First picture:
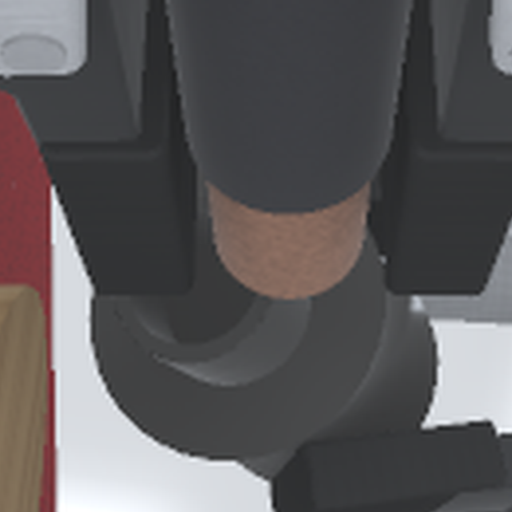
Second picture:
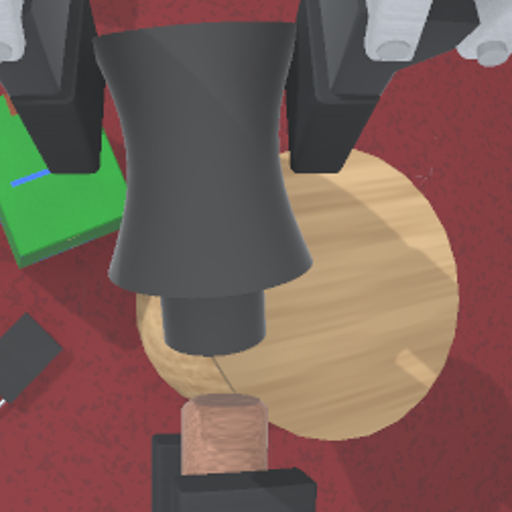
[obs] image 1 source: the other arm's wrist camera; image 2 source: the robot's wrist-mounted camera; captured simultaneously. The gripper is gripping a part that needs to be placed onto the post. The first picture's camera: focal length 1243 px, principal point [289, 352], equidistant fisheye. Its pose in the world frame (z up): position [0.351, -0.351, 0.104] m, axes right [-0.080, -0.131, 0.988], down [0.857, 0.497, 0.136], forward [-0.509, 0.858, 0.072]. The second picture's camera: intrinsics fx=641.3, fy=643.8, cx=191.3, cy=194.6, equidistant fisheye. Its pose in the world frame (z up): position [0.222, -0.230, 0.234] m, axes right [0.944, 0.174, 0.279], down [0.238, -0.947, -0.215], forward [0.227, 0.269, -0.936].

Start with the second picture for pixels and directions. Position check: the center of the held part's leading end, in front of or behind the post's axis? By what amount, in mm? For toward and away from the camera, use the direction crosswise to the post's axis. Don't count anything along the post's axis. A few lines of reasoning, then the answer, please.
The second picture: leading end at [215, 335], post at [225, 400]
The first picture: leading end at [192, 276], post at [289, 235]
Let g be the gap along the axis, d the offset away from the second picture's camera, and s the offset to the right in the second picture
s ≈ -2.4 mm
In the second picture it looks 13.9 mm out along the axis: 0.98 g + 0.2 d = 13.9
In the first picture it looks -12.0 mm across the axis (right is positive): -0.98 d + 0.22 s = -12.0
Solving: g = 11.8 mm, d = 11.7 mm
So: Behind, 11.7 mm

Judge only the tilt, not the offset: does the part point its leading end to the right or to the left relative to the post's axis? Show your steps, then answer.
Leading end at [215, 335]
50 mm back along its center line: [199, 100]
If it were straight, that would be at [216, 107]
The difference has a component of 16.0 px to the left
At about 4.73 px/mm, that's 16.0 / 4.73 = 3.4 mm
Its back end leans asin(3.4 / 50) = 4° that way, so its leading end points to the right
So: Right

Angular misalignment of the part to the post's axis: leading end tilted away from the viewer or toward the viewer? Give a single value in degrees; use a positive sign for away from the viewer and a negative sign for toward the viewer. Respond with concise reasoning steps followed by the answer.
If it were straight, the part would be seen about 84° from end-on
It's seen about 67° from end-on
Its back end leans 84 - 67 = 17° toward the viewer, so its leading end points away from the viewer
So: 17

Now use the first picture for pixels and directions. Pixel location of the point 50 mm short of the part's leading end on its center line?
[295, 352]

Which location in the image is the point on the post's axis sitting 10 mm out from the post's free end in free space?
[289, 268]

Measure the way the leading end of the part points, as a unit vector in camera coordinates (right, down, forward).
[-0.26, -0.19, -0.95]

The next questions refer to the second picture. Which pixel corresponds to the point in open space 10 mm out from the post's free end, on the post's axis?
[226, 350]

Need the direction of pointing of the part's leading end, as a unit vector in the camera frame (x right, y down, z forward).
[0.07, 0.98, 0.17]

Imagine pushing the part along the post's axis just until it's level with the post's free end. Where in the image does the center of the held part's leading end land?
[214, 388]

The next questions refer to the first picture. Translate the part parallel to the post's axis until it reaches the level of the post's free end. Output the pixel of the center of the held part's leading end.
[185, 237]

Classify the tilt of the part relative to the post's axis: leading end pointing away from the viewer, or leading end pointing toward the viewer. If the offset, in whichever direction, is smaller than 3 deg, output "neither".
Toward

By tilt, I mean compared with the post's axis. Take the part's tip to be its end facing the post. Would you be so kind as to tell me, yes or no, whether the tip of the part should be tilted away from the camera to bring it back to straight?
Yes
